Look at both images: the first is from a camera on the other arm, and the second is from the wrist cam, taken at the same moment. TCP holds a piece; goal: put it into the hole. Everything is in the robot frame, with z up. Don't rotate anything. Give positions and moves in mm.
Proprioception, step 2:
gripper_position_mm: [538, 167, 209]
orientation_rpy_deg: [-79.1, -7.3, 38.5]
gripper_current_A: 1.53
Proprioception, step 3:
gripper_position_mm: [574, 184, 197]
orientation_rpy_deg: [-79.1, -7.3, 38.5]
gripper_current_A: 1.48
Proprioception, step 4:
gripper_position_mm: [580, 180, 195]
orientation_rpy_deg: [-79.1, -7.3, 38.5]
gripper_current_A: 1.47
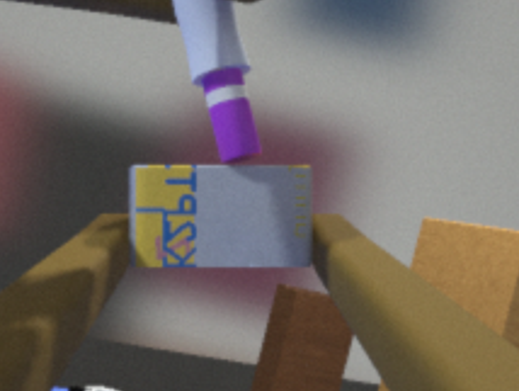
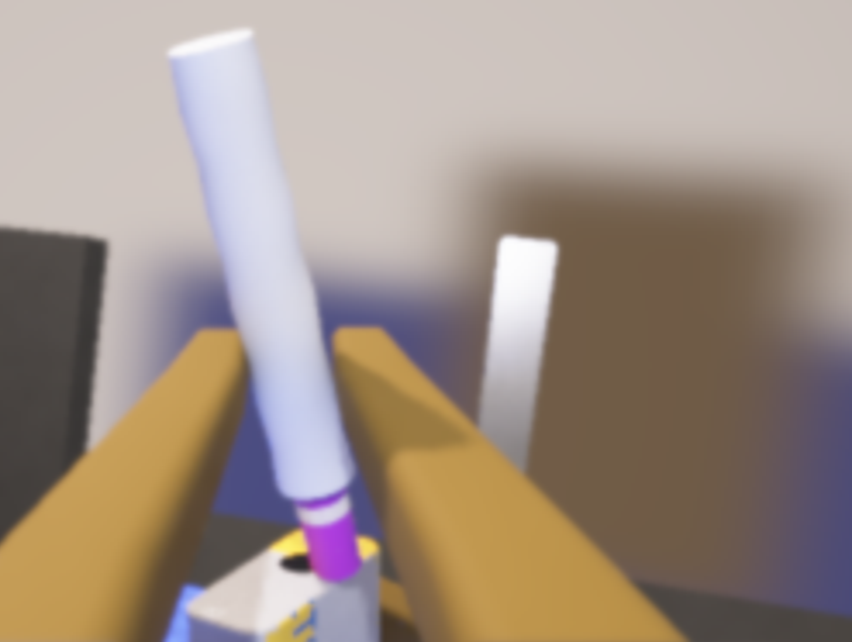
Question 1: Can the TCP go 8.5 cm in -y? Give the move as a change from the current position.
[0, -85, 0]
